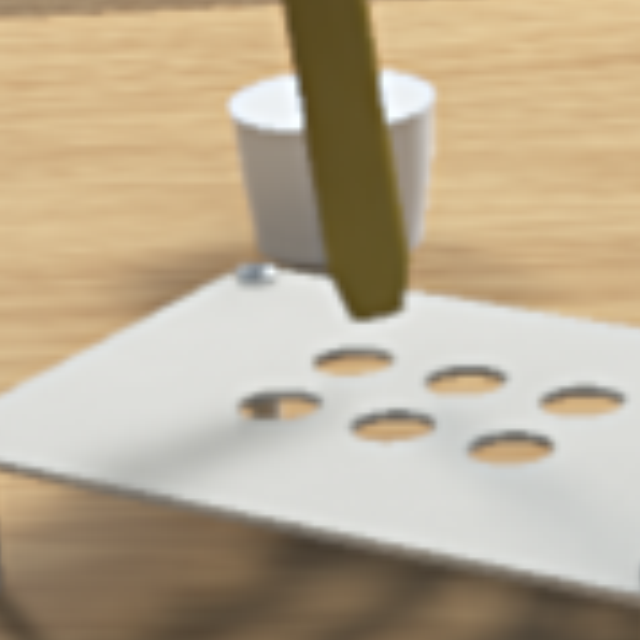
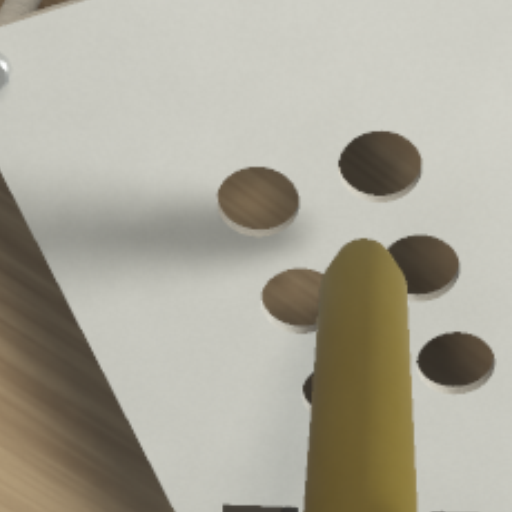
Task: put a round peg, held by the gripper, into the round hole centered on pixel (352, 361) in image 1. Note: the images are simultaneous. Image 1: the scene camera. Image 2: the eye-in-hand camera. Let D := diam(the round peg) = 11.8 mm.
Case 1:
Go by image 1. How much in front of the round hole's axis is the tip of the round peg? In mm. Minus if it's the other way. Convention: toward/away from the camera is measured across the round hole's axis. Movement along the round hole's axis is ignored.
9

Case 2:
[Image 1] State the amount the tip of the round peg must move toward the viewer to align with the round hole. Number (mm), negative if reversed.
-9

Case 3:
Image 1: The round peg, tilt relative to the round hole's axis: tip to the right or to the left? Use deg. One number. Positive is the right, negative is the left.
6

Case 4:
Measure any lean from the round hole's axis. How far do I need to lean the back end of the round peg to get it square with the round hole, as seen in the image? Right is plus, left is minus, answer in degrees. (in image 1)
6°

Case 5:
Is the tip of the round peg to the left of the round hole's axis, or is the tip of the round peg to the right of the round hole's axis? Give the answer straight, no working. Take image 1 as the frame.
right

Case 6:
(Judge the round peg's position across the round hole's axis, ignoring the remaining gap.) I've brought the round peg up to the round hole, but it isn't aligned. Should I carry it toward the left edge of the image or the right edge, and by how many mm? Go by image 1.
The left edge, 4 mm

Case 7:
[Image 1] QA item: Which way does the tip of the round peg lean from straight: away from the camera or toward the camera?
The tip leans 6° toward the camera.

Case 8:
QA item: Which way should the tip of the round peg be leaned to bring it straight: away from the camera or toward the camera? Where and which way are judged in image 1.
The tip should be leaned 6° away from the camera.
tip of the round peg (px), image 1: [376, 313]
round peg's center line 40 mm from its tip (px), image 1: [329, 29]
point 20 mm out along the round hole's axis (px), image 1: [345, 227]
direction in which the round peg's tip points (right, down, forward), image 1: [0.17, 0.93, 0.31]
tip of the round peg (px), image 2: [363, 264]
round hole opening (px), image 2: [380, 167]
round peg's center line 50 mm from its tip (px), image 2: [360, 500]
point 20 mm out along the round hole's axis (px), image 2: [384, 251]
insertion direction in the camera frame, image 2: [0.01, -0.39, 0.92]
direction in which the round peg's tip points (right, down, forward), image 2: [0.03, -0.25, 0.97]
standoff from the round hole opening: 10 mm
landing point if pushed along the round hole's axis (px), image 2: [362, 222]
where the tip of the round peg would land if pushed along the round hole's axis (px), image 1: [380, 381]
